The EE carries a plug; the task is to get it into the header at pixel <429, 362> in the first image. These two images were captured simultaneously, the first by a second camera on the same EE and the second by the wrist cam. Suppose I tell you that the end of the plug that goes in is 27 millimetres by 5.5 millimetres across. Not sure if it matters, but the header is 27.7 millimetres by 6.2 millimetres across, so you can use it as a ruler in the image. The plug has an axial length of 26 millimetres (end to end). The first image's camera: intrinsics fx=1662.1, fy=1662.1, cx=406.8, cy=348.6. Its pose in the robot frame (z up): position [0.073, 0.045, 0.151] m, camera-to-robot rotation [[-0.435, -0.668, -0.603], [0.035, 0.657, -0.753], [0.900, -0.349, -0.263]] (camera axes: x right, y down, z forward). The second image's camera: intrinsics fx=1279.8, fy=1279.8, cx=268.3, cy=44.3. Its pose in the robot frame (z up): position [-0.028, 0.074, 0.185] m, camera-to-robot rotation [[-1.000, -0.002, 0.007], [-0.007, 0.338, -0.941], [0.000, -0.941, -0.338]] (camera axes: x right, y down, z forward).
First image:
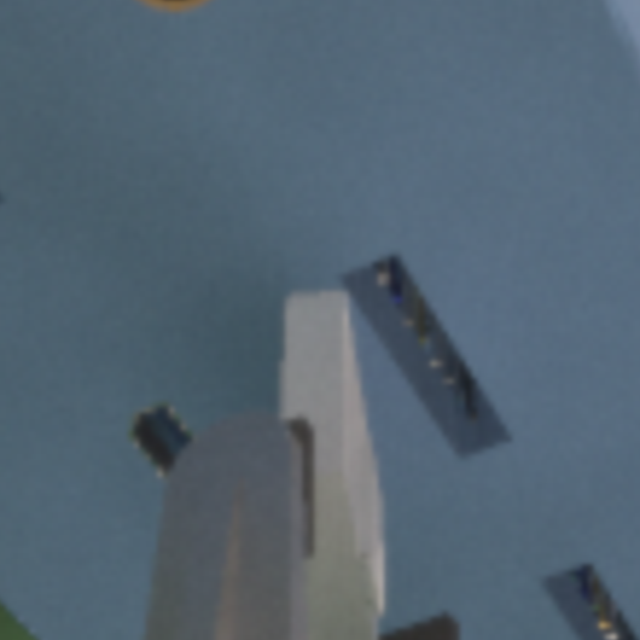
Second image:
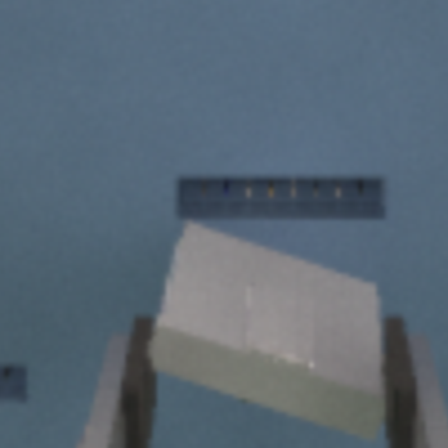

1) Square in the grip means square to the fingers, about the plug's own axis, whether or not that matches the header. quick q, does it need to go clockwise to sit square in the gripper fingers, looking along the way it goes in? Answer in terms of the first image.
no
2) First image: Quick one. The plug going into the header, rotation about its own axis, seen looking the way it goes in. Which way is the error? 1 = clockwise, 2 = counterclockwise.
1
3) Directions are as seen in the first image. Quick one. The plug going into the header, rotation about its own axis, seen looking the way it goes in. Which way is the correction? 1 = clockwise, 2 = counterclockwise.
2
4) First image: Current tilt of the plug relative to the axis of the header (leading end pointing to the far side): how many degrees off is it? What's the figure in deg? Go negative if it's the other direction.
2
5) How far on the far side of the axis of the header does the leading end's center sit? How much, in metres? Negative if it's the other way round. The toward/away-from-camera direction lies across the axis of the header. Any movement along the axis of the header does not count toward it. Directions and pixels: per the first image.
0.0035
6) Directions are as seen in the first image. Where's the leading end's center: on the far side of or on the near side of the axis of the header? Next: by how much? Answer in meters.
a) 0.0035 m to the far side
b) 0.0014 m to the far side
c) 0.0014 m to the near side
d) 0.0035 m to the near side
a
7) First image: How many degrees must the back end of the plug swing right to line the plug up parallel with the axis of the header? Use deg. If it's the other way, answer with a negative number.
1
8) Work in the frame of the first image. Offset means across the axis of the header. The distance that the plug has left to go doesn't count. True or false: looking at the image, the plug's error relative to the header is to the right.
False
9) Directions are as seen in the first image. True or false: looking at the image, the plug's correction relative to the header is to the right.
True
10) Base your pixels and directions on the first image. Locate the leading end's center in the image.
[334, 396]
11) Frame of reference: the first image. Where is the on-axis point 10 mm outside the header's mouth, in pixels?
[434, 431]
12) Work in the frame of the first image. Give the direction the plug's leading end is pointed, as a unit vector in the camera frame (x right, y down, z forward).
[-0.02, -0.64, 0.77]
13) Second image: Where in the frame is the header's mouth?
[282, 198]
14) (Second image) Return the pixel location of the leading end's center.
[275, 269]
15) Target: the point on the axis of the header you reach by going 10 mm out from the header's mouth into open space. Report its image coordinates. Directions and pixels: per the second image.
[282, 234]
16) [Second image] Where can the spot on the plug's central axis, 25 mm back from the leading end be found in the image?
[267, 377]
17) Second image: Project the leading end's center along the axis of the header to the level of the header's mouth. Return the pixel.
[275, 266]
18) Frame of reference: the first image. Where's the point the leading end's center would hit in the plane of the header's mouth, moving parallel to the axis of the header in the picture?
[334, 391]
